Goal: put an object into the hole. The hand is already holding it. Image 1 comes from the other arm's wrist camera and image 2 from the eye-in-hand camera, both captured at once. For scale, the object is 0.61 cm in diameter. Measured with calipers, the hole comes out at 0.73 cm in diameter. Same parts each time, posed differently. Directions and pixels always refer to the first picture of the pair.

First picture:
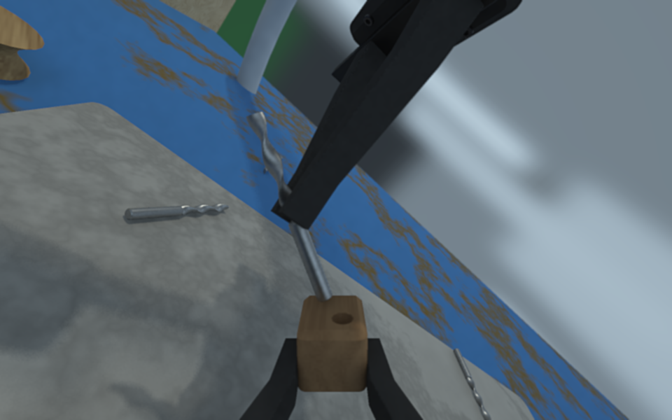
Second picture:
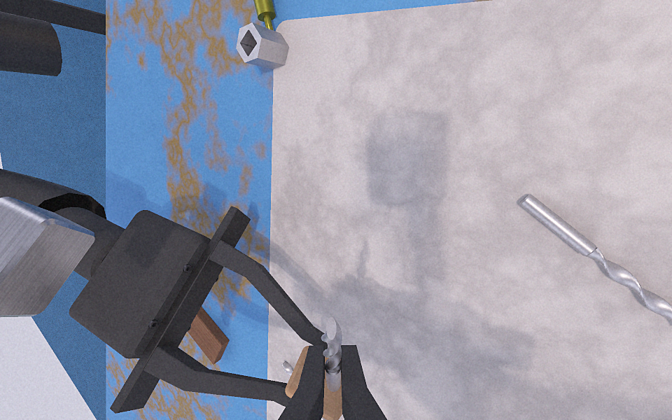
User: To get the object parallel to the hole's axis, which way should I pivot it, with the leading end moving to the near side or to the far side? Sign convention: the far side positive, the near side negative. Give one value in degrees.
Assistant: 1.3
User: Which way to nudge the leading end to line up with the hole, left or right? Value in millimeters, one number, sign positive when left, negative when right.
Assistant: -6.1
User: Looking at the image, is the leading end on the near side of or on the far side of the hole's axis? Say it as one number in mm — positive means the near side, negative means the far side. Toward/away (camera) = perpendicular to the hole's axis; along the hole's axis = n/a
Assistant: -11.2
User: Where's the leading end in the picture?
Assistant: (325, 298)
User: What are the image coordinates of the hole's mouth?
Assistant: (342, 317)

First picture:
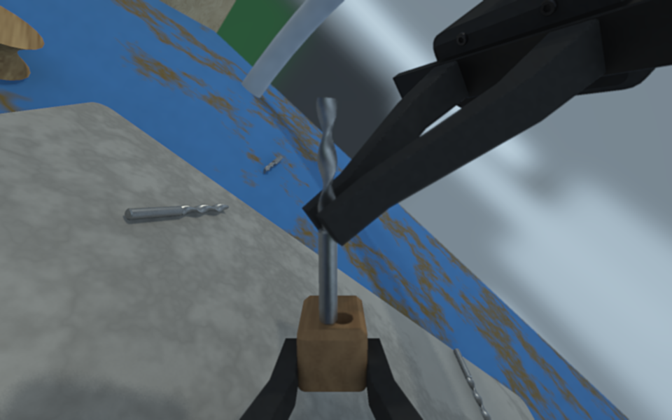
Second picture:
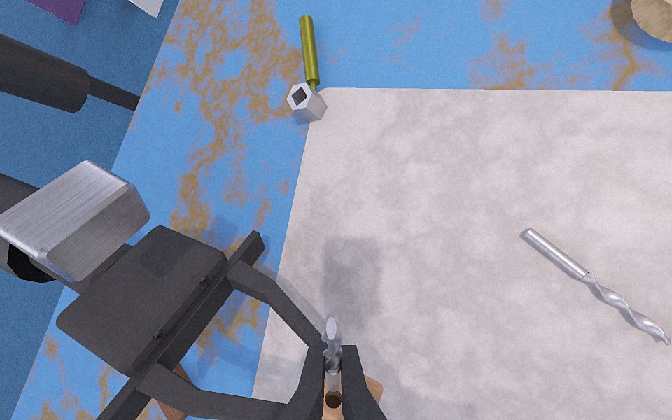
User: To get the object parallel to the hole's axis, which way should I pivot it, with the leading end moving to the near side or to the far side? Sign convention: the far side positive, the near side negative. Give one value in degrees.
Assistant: 0.0
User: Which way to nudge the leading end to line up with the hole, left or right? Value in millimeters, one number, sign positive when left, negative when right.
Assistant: -4.8
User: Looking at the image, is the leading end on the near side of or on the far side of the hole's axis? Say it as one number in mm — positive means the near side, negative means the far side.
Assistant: 2.4
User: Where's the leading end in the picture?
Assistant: (328, 320)
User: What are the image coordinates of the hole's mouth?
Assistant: (342, 317)

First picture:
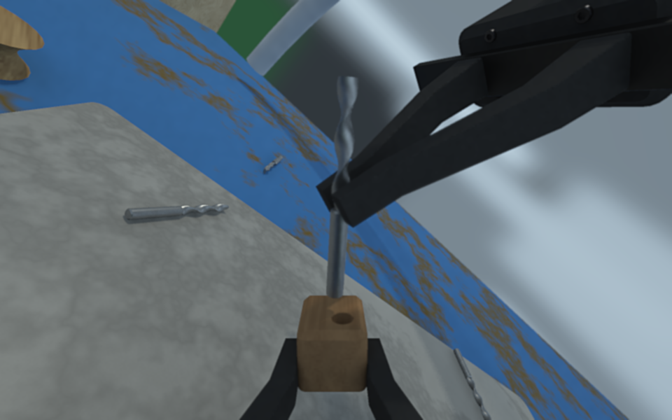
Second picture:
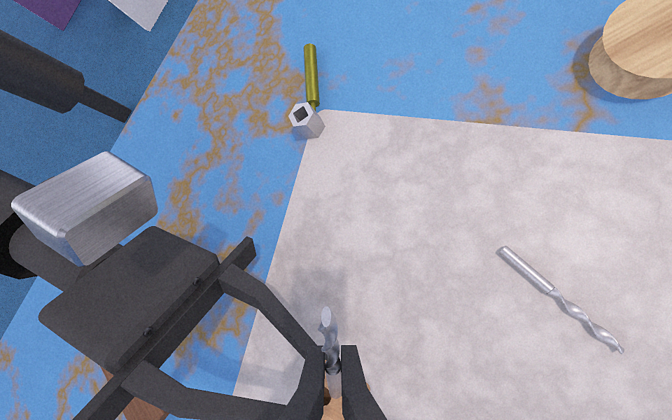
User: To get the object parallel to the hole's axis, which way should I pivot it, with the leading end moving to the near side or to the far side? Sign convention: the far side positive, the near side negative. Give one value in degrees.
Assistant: -6.8
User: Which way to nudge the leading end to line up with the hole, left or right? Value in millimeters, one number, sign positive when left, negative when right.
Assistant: -2.8
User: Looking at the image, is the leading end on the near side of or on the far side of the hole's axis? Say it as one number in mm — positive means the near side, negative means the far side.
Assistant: -4.4
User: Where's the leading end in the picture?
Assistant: (334, 294)
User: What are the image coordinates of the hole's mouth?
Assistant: (342, 317)

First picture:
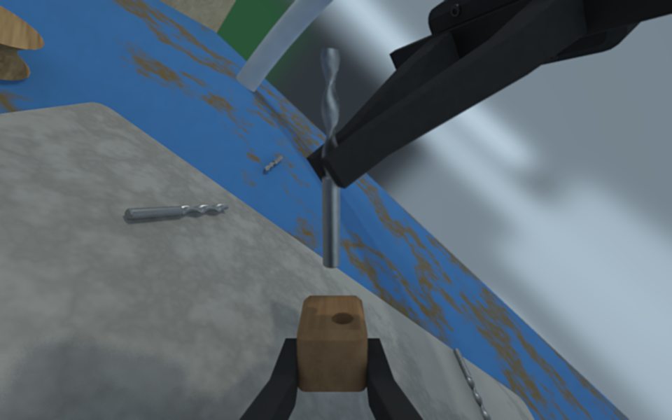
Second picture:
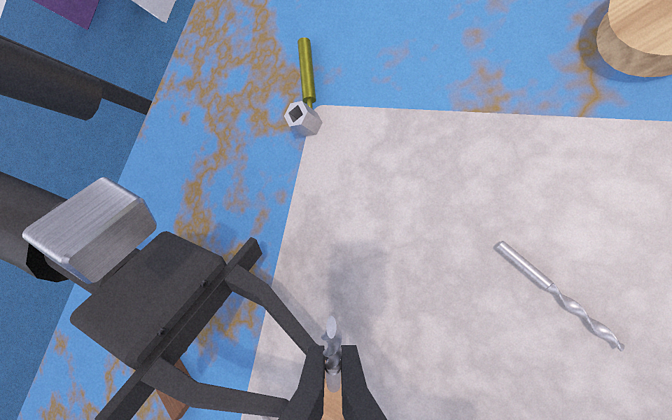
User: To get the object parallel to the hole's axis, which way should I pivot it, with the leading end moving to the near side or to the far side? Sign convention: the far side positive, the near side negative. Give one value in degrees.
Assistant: 0.0
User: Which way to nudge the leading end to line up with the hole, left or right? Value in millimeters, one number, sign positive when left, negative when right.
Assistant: -3.9
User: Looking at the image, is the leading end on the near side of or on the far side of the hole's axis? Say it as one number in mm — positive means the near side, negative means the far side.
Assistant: -7.4
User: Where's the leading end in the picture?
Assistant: (331, 265)
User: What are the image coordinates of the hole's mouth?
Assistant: (342, 317)
